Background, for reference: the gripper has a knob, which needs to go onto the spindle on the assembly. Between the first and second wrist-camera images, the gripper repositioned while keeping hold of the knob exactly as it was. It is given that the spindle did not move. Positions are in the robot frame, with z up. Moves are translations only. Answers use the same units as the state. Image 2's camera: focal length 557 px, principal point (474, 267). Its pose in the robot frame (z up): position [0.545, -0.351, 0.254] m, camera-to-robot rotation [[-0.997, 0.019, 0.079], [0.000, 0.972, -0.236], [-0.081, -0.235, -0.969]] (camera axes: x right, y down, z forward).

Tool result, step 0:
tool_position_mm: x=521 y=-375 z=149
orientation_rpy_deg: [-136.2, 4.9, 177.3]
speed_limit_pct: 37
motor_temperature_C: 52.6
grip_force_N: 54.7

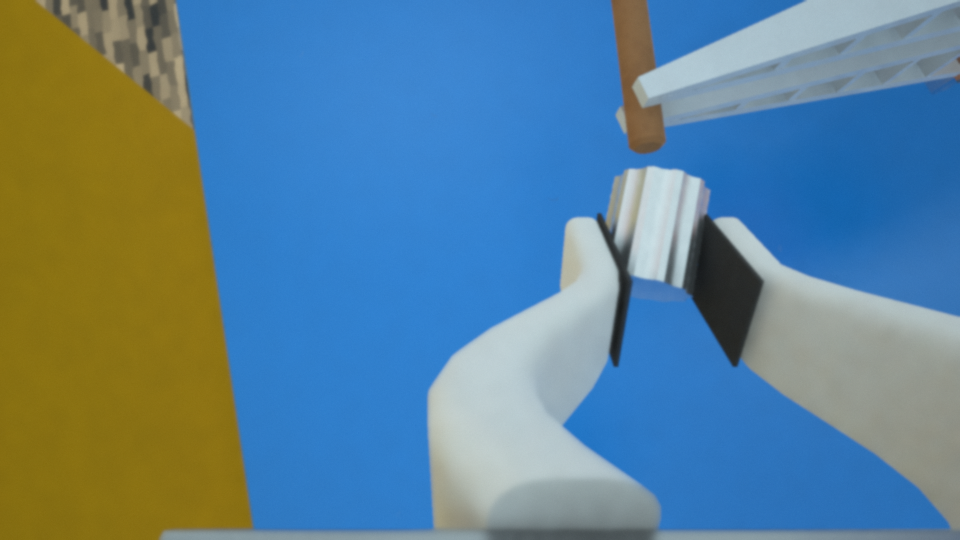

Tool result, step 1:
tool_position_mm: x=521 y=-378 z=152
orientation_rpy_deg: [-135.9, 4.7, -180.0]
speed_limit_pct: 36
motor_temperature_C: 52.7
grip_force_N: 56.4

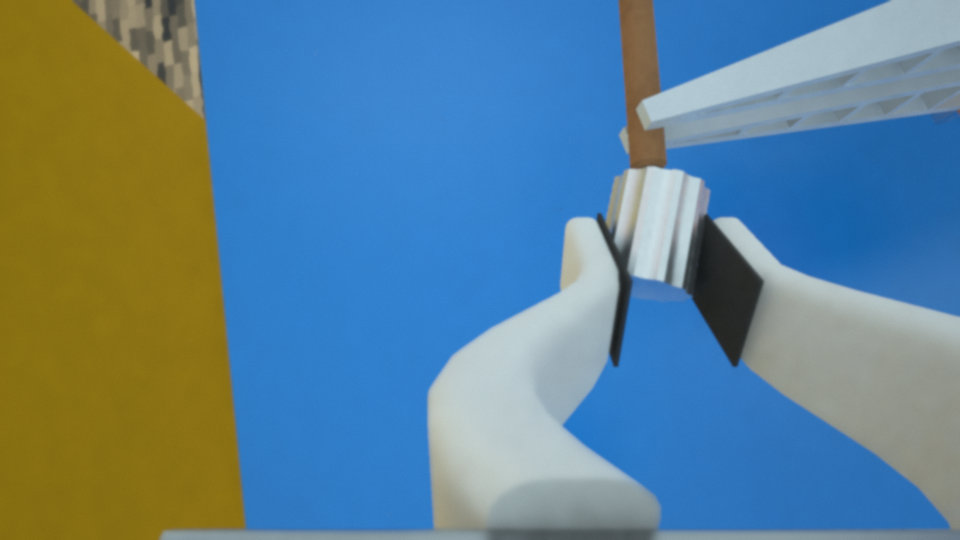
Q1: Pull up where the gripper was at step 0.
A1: x=521 y=-375 z=149

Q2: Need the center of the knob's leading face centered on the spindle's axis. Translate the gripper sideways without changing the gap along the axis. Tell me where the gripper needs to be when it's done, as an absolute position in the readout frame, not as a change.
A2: x=523 y=-378 z=152
